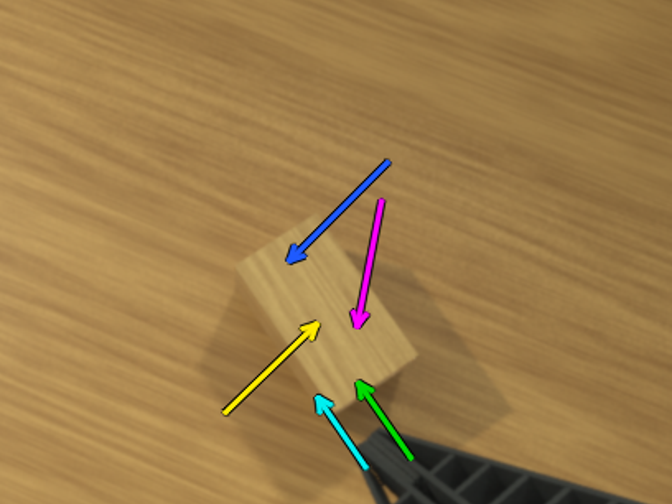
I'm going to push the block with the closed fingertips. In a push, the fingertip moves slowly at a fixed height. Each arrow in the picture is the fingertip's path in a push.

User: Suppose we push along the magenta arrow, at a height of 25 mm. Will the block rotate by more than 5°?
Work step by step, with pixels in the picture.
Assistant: The push goes from [381, 200] to [357, 326].
In the picture, it goes mostly down.
The center of mass is at [321, 319].
The push's line passes right of the center of mass.
Pushing down, right of the center of mass, turns it clockwise.
Answer: Yes
